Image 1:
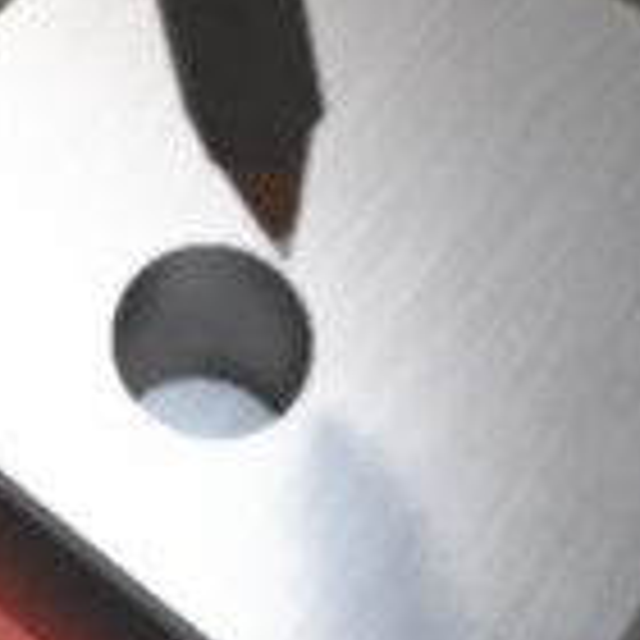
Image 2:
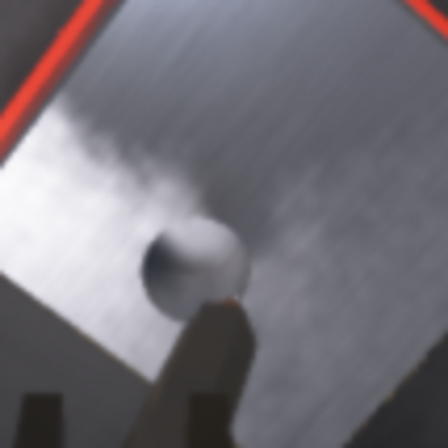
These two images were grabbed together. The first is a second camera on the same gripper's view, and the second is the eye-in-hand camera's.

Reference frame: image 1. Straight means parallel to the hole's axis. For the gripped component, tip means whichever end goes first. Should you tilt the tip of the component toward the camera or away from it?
away
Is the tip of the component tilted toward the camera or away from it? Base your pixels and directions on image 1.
toward
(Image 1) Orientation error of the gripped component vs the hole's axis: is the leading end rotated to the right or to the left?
Right
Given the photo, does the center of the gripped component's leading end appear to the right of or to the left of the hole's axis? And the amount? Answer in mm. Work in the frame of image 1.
Right, 5.0 mm
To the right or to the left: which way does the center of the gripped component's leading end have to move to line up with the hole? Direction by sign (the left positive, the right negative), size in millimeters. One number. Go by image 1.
+5.0
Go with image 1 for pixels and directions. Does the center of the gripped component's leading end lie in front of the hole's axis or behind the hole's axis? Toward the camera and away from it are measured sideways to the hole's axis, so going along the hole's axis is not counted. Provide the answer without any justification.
Behind
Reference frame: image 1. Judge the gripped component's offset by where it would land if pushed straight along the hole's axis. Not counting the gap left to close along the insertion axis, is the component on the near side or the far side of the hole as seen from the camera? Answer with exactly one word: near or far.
far
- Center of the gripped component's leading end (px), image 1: x=285, y=256
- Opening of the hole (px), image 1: x=211, y=339
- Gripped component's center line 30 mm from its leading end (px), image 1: x=231, y=9
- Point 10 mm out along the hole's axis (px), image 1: x=216, y=276
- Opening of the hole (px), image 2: x=195, y=272
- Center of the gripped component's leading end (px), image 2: x=235, y=299
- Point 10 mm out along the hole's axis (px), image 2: x=198, y=294
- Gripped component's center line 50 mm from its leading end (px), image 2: x=184, y=422
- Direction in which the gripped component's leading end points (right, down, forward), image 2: [0.16, -0.38, 0.91]
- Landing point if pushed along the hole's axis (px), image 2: x=229, y=271
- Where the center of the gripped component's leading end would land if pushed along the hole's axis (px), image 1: x=276, y=337
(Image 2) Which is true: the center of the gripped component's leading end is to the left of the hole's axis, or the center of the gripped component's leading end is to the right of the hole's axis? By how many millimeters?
Right, 5.0 mm
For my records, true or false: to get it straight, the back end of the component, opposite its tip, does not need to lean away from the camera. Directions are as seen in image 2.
False
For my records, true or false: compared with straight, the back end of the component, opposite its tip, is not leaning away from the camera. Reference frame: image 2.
True
